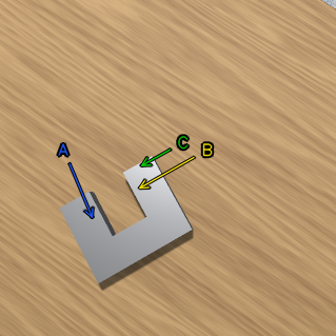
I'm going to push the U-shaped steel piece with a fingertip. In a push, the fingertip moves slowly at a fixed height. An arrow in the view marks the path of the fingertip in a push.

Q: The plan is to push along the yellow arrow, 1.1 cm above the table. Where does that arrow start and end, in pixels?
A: From [194, 157] to [139, 188]

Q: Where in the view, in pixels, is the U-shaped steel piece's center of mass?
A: [129, 222]

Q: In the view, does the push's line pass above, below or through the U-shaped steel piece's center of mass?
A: Above it

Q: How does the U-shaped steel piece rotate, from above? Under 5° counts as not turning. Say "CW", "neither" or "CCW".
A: CCW
